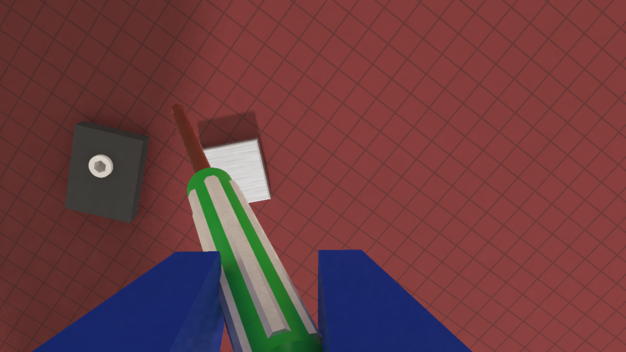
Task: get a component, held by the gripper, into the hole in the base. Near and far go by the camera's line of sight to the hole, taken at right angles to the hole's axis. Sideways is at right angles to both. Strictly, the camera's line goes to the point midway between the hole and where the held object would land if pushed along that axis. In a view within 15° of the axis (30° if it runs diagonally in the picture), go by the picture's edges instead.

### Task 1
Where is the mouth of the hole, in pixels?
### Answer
(99, 166)
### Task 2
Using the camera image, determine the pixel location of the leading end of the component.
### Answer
(177, 109)
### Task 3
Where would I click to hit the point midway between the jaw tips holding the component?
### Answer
(270, 285)
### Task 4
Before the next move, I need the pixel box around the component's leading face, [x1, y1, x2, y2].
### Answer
[171, 103, 182, 114]
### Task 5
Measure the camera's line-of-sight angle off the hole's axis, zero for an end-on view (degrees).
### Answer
27.4 degrees
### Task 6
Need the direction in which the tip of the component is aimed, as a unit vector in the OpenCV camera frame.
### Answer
[-0.33, -0.35, 0.88]
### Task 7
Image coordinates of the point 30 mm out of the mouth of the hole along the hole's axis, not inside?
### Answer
(65, 188)
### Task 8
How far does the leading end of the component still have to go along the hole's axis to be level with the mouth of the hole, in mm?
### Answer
3.3 mm
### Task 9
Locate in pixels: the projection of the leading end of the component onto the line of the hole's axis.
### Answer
(96, 168)
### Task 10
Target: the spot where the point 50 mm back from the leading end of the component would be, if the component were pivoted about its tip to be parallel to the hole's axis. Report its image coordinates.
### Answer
(132, 134)
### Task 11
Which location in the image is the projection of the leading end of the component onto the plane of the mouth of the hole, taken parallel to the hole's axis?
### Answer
(179, 107)
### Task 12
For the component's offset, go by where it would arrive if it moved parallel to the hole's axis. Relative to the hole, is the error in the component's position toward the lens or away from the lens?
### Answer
Toward the lens
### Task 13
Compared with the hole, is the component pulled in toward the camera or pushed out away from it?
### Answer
Pulled in
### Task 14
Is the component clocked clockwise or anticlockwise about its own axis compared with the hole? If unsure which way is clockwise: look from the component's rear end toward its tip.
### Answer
anticlockwise
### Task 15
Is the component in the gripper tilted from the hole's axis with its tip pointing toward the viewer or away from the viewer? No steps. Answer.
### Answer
away
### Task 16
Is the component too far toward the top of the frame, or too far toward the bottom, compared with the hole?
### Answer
Too far toward the top
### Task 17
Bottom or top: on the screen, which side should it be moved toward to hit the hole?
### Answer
bottom
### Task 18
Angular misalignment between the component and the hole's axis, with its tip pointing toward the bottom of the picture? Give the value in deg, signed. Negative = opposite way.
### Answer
-14.9
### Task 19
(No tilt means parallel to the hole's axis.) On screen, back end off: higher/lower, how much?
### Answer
Lower, 14.9°
